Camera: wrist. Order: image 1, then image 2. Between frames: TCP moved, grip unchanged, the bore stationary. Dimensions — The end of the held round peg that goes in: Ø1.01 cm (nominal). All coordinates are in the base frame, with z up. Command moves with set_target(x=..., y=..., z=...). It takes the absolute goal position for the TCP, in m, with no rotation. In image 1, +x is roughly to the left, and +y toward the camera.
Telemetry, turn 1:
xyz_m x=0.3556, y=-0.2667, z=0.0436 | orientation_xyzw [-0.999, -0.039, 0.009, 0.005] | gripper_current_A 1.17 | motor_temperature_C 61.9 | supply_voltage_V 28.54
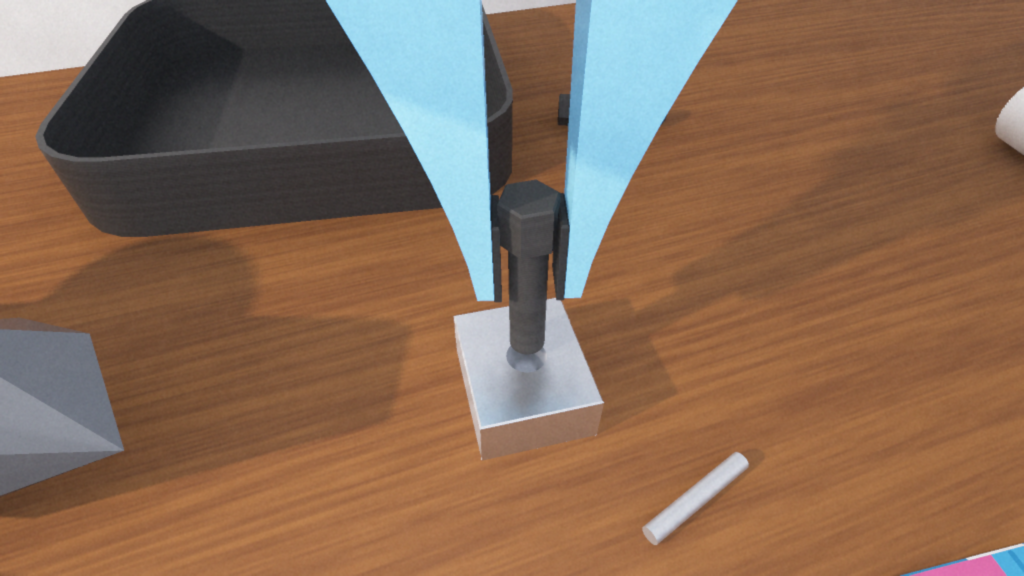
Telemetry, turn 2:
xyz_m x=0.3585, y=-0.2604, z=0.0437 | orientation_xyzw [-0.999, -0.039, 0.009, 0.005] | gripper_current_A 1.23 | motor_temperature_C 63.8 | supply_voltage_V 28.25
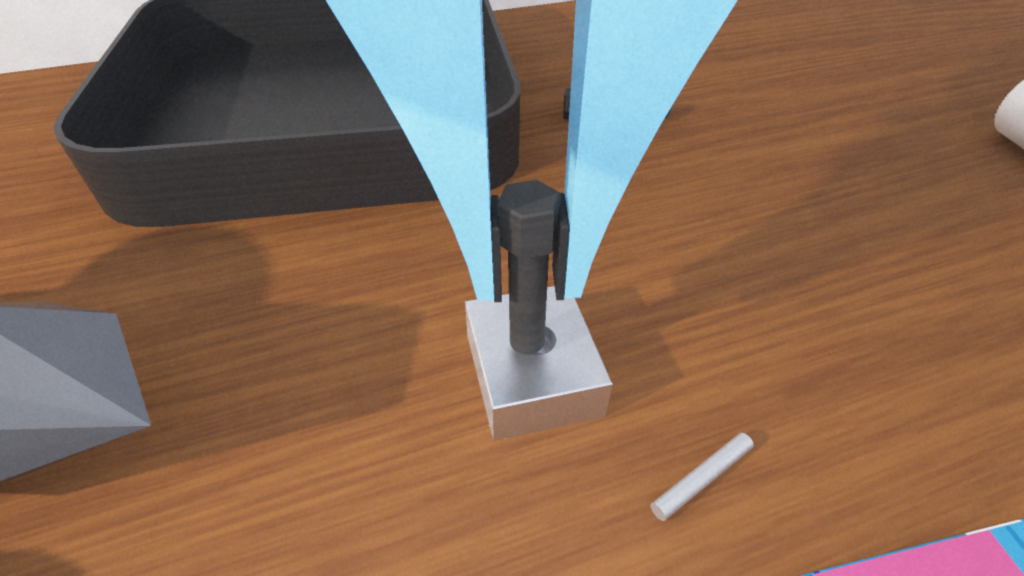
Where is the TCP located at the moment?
x=0.3585, y=-0.2604, z=0.0437
